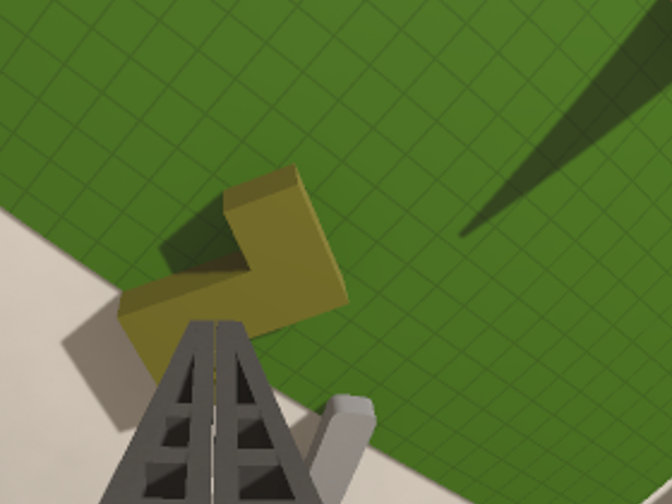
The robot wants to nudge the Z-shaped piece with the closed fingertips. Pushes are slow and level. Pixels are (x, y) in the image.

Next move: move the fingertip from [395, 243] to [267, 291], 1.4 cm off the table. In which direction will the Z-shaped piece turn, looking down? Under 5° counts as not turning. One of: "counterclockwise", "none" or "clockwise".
none
